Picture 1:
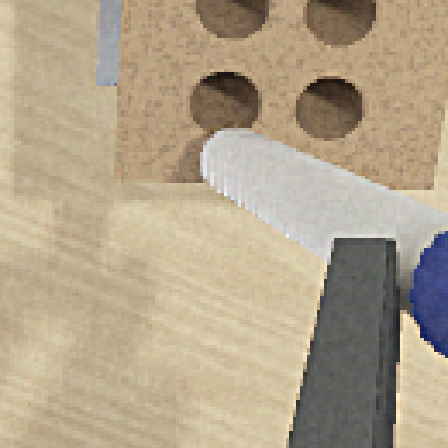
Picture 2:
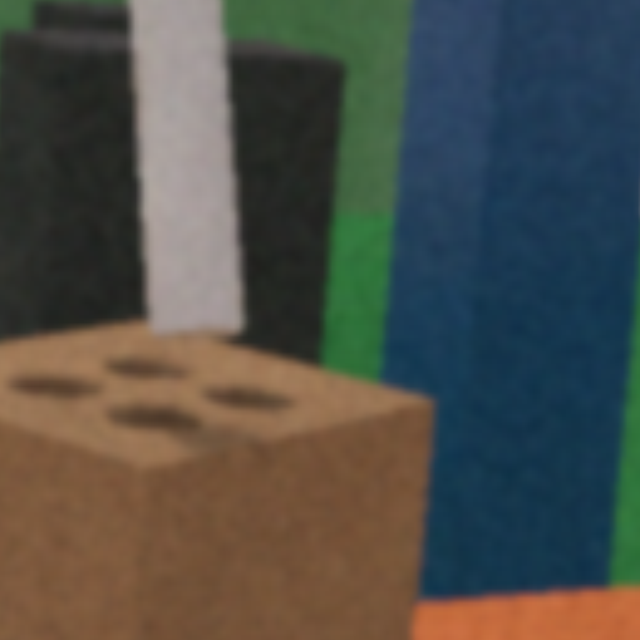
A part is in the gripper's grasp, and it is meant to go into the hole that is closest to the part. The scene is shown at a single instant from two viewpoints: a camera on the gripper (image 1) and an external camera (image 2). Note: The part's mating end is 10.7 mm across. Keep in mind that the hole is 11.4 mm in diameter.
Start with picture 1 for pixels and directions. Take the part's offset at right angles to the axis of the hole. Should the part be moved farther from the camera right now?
No

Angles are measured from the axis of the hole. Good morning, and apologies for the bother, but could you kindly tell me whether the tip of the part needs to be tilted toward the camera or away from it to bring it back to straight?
Toward

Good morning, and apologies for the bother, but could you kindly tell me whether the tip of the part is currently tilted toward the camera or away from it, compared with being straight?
Away

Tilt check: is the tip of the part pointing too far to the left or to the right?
left

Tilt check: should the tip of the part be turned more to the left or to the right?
right
